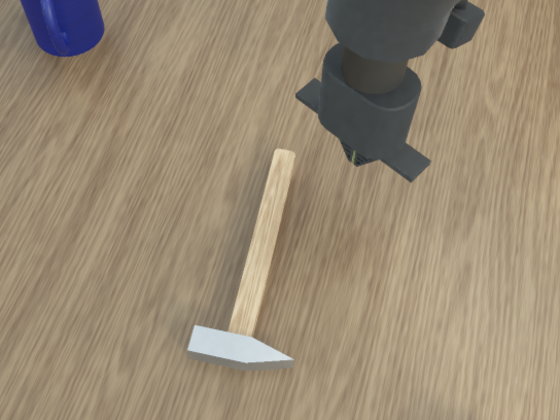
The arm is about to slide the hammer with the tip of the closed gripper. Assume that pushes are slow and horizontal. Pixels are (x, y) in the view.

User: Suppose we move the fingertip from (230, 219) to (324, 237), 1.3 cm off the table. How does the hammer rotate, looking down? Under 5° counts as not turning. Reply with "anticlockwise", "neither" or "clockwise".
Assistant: clockwise
